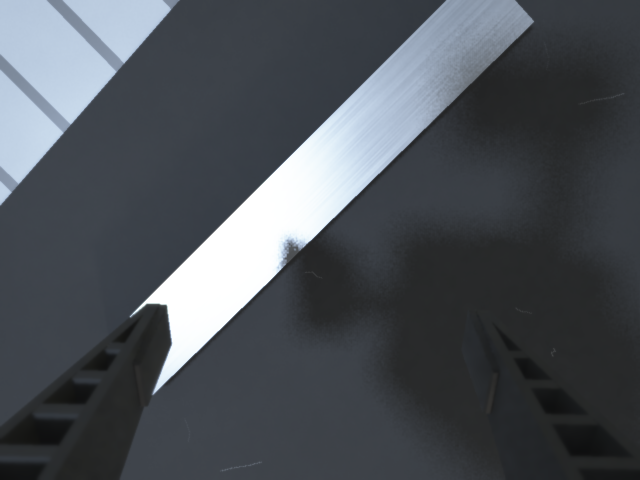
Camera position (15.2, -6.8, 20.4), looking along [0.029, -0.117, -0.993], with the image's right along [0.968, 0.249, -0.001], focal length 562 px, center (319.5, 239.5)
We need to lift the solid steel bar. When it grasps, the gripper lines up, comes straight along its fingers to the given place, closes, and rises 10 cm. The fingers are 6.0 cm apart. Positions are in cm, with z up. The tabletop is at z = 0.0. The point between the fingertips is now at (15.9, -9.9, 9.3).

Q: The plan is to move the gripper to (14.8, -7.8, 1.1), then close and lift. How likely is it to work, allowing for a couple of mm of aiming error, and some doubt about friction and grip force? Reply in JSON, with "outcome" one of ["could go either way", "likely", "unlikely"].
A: {"outcome": "unlikely"}
